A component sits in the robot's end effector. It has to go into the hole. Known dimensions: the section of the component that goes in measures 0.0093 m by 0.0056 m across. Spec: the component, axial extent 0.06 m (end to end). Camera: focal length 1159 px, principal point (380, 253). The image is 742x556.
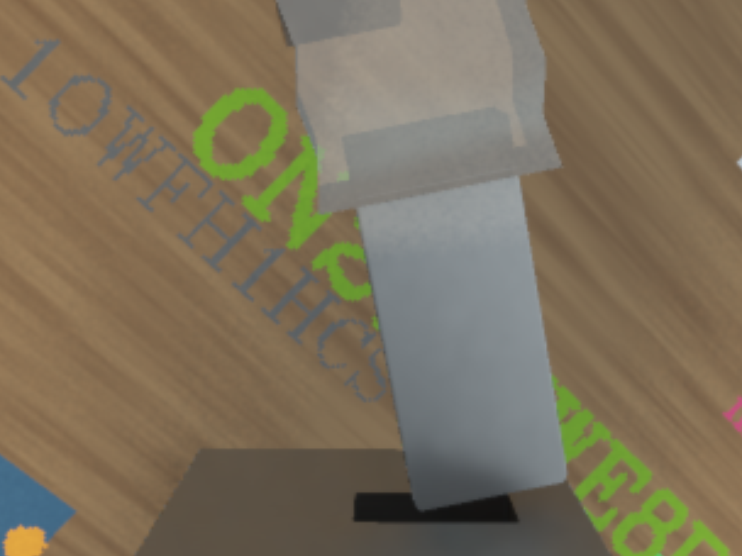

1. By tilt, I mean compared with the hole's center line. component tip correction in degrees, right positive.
-10

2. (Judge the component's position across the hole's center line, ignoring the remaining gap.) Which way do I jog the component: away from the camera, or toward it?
toward

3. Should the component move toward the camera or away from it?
toward

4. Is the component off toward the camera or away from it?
away

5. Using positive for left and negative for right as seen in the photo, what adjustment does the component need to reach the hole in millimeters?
+3 mm

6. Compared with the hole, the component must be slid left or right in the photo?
Left

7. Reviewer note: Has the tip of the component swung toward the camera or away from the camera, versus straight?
The tip has swung 9° away from the camera.
